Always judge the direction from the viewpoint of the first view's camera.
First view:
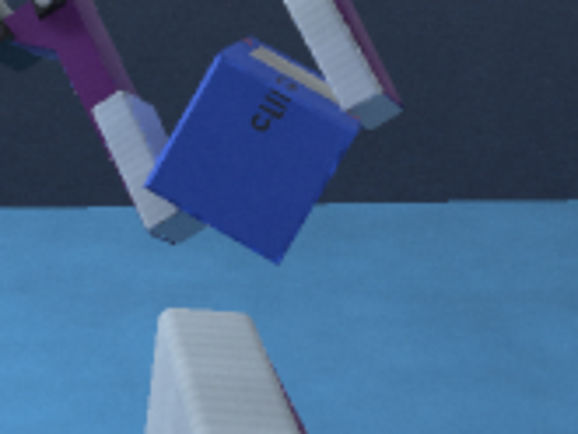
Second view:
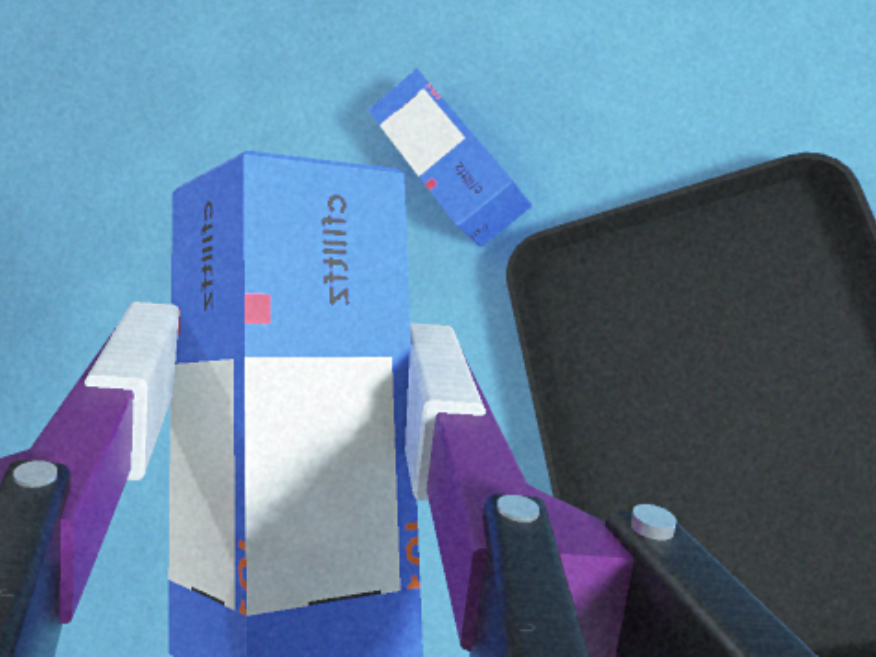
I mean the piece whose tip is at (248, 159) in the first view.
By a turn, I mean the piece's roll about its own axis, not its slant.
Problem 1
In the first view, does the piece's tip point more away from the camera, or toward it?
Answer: toward

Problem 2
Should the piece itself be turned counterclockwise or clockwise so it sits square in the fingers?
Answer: clockwise

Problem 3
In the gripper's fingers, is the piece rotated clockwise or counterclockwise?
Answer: counterclockwise
